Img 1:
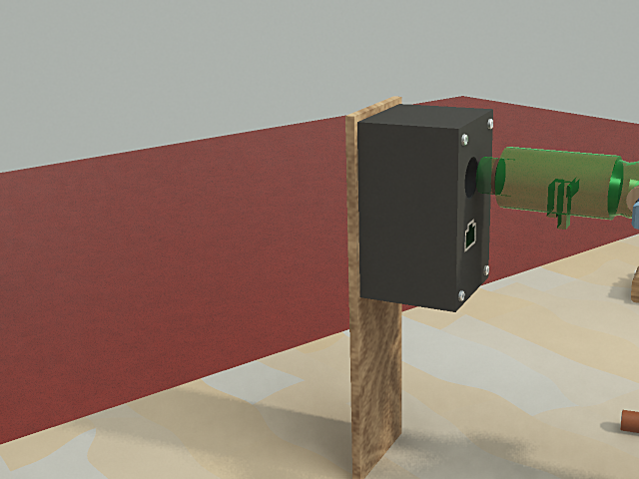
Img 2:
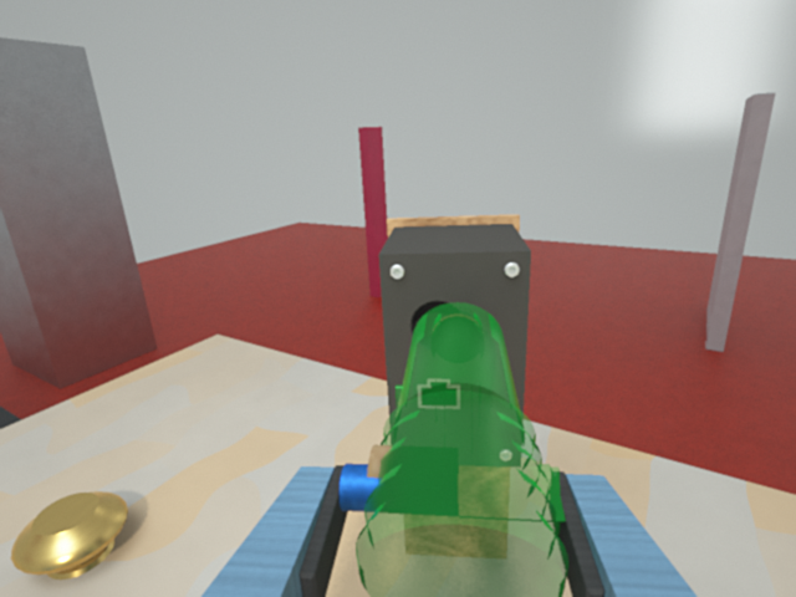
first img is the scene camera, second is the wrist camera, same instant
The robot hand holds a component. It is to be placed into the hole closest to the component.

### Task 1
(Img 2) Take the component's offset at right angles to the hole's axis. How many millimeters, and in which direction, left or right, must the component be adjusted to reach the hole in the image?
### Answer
6.3 mm, left
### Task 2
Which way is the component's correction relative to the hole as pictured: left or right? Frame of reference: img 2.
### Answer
Left
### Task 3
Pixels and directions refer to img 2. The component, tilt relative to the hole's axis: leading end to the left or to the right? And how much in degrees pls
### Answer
Right, 1°
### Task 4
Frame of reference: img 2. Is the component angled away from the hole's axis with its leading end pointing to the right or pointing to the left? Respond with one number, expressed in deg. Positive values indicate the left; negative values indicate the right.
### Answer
-1
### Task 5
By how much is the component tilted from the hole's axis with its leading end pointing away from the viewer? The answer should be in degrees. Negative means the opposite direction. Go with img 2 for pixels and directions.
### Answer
0
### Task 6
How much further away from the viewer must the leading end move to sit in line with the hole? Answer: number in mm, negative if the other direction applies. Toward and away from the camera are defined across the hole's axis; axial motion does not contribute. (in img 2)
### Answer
0.1
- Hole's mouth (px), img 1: (471, 177)
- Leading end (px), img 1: (481, 174)
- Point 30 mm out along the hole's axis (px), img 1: (543, 184)
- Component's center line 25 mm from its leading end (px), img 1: (540, 180)
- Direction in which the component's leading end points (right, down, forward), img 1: [-0.88, -0.12, 0.45]
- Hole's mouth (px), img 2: (437, 326)
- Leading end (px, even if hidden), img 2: (457, 329)
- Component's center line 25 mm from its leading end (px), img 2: (457, 367)
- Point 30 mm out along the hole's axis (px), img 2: (434, 371)
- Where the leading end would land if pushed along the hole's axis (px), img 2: (457, 326)
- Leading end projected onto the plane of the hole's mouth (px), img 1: (476, 174)
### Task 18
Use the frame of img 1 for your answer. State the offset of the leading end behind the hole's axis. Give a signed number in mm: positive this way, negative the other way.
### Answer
6.1
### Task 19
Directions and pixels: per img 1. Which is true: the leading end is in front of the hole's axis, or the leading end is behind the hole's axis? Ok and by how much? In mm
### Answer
Behind, 6.1 mm
